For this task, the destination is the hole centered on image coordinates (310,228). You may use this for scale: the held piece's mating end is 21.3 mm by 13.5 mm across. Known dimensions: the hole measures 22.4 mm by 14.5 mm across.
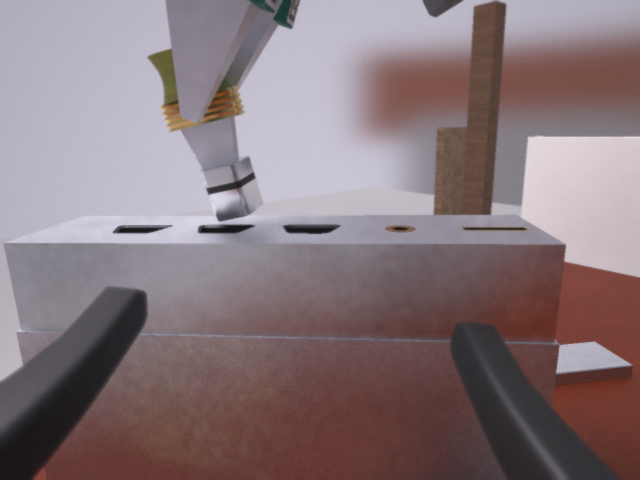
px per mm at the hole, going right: 2.5
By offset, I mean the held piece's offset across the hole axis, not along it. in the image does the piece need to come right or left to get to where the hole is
right
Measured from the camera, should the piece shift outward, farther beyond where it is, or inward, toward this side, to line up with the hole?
Inward
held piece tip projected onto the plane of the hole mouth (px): [237, 225]
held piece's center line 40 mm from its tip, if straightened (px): [230, 114]
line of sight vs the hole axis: 77 degrees
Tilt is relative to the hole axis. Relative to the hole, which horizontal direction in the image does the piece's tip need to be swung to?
Left
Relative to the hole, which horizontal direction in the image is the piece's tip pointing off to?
Right
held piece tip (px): [237, 213]
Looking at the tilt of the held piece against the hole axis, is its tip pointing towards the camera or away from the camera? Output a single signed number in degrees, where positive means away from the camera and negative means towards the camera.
+6
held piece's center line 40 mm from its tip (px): [206, 118]
